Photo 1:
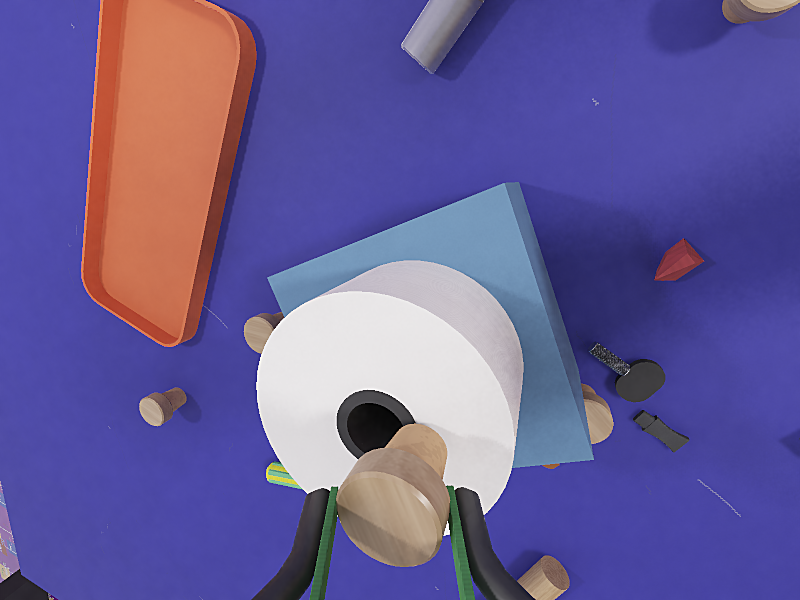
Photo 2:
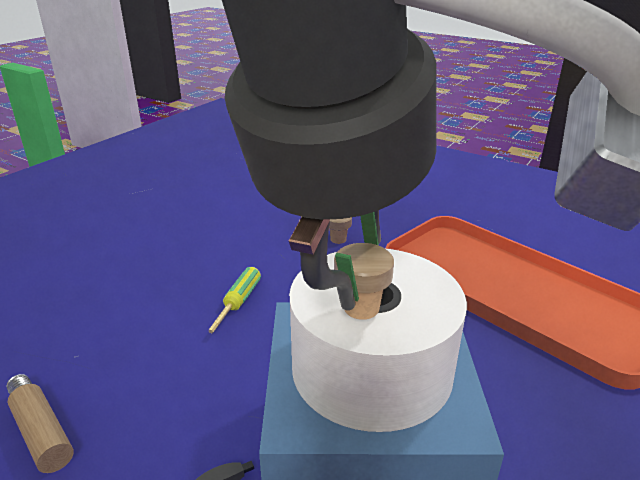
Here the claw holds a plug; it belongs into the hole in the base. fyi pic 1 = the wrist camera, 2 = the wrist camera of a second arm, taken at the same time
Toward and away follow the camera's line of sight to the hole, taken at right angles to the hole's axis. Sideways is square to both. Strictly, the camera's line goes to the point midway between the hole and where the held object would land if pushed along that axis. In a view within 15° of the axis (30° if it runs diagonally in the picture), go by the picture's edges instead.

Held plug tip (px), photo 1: (420, 448)
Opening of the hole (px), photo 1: (375, 431)
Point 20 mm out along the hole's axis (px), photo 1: (348, 471)
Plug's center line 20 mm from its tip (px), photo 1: (399, 493)
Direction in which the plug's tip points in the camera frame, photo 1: [0.33, -0.28, 0.90]
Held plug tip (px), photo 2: (361, 308)
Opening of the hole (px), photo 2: (373, 293)
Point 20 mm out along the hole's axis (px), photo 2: (375, 262)
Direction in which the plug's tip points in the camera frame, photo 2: [0.00, 0.86, 0.52]
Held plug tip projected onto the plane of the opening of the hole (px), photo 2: (361, 310)
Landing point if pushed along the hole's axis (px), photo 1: (421, 445)
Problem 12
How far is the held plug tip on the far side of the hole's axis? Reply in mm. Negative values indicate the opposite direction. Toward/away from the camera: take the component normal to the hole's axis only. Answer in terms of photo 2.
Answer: -15
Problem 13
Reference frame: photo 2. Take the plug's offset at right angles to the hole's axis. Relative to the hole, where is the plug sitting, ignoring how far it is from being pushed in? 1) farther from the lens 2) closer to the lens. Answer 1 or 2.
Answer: 2
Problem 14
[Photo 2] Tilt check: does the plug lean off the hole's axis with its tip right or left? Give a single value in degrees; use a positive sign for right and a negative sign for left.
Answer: 0
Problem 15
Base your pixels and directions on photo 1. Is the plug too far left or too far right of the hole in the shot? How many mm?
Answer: Right, 15 mm
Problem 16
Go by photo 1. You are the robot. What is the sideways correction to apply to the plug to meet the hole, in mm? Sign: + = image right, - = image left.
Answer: -15 mm
